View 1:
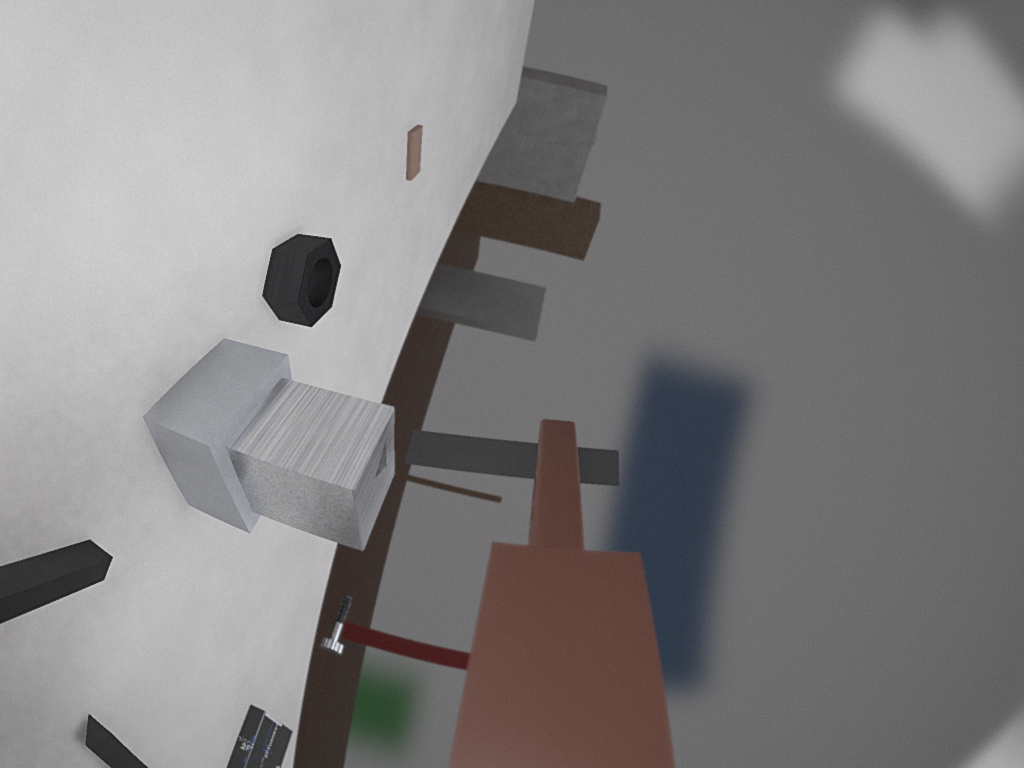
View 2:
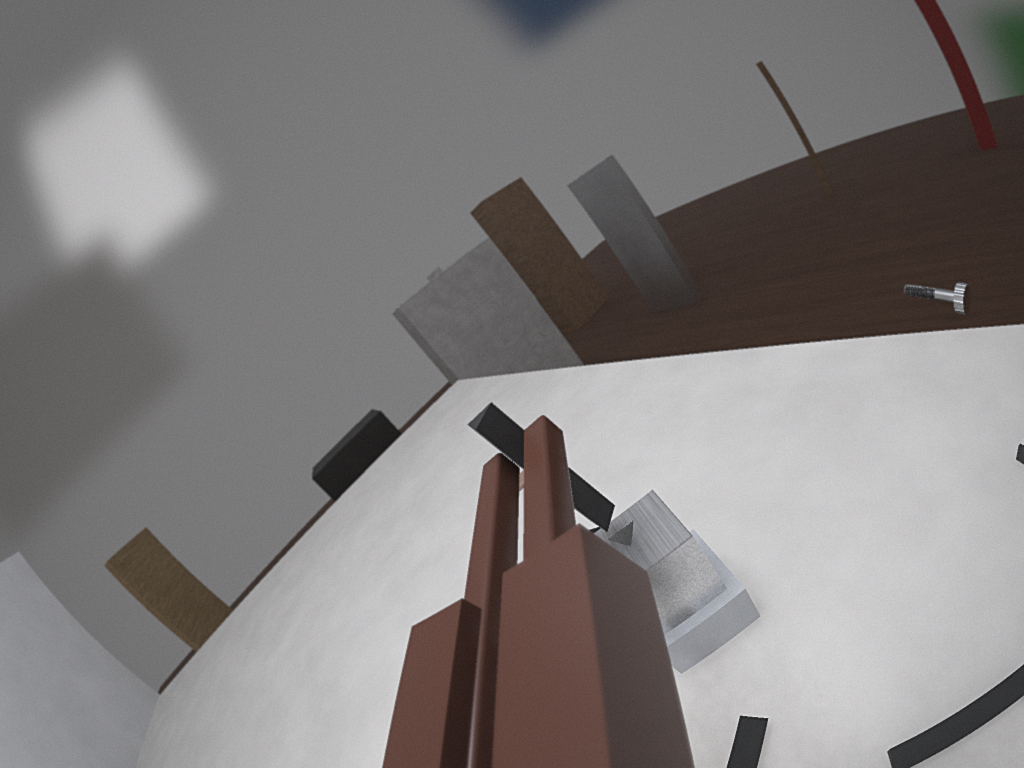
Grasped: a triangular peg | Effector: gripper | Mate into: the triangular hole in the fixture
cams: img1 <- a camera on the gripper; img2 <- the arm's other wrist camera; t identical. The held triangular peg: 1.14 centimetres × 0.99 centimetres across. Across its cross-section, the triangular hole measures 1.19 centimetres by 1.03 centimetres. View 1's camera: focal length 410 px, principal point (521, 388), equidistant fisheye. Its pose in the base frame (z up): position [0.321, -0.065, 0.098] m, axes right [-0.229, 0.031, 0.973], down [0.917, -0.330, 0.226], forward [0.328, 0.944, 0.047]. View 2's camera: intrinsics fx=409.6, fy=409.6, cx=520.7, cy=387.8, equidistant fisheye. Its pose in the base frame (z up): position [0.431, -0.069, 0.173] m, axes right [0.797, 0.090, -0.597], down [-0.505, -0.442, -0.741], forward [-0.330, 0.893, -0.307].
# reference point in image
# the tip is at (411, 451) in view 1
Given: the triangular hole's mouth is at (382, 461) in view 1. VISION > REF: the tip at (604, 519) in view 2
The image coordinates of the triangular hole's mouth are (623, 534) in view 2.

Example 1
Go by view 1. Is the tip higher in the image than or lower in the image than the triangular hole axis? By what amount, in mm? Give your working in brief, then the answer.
Tip at (411, 451), triangular hole at (382, 461)
Gap along the axis ≈ 7.5 mm
Pushed straight in, it lands at (387, 445)
Its miss has a component of 16.9 px up in the image
Scale that way ≈ 3.34 px/mm
Offset = 16.9 / 3.34 = 5.1 mm
Final answer: higher, 5.1 mm
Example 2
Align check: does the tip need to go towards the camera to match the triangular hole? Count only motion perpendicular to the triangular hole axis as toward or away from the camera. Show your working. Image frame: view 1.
View 1: tip at (411, 451), triangular hole at (382, 461)
View 2: tip at (604, 519), triangular hole at (623, 534)
Let g be the gap along the axis, d the offset away from view 1's camera, and s the offset downward in view 1
s ≈ -5.1 mm
In view 1 it looks 7.6 mm out along the axis: 0.97 g + 0.24 d + 0.01 s = 7.6
In view 2 it looks -1.8 mm across the axis (right is positive): 0.82 d + 0.57 s = -1.8
Solving: g = 7.6 mm, d = 1.3 mm
Final answer: yes
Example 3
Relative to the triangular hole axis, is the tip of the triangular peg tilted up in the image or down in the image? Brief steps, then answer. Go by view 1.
Tip at (411, 451)
50 mm back along its center line: (580, 470)
If it were straight, that would be at (574, 488)
The difference has a component of 18.2 px up in the image
At about 3.37 px/mm, that's 18.2 / 3.37 = 5.4 mm
Its back end leans asin(5.4 / 50) = 6° that way, so its tip points down in the image
Final answer: down
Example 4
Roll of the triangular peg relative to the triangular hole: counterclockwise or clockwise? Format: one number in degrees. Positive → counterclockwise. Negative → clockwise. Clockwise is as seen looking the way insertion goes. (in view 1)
-13
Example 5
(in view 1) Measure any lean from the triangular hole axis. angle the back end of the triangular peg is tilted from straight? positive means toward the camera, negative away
+7°
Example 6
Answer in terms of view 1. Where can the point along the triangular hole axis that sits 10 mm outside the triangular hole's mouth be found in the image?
(414, 469)
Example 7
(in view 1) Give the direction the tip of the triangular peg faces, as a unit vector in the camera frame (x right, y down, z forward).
[-0.99, -0.09, 0.04]
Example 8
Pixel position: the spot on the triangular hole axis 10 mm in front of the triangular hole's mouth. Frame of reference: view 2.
(610, 519)
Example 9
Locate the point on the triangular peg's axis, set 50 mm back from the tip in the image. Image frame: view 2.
(503, 439)
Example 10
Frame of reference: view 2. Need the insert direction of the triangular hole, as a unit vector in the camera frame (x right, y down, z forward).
[0.60, 0.74, 0.31]
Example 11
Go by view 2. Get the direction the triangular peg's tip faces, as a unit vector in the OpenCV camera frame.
[0.72, 0.63, 0.29]
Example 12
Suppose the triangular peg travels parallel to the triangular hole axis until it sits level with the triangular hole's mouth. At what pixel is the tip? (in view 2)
(614, 531)
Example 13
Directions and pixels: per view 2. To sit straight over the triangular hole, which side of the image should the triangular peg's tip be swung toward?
Left
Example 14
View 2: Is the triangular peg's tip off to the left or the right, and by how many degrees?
The right, 9°
